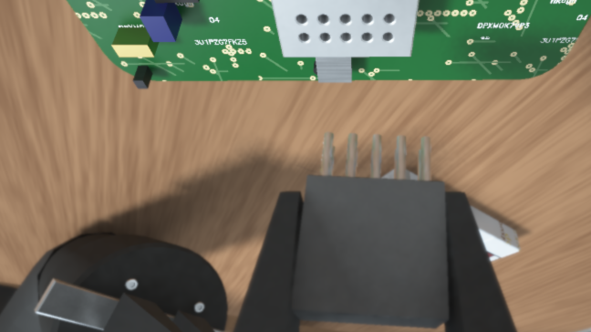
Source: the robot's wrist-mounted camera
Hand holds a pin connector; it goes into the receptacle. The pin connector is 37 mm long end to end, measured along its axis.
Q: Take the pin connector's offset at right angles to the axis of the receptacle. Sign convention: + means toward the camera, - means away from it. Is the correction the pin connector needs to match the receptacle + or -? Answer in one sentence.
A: The correction is +.
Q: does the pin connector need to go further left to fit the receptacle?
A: yes
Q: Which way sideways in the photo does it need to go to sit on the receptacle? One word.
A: left
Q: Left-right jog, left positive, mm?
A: 7.0 mm
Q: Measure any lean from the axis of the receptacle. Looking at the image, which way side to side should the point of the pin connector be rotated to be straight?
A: Left
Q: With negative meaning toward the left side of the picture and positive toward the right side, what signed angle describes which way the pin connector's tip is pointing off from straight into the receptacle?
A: +3.2°
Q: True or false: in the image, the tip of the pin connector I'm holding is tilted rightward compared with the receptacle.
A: True
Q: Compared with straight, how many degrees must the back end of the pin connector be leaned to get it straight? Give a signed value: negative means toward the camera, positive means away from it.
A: -3.9°
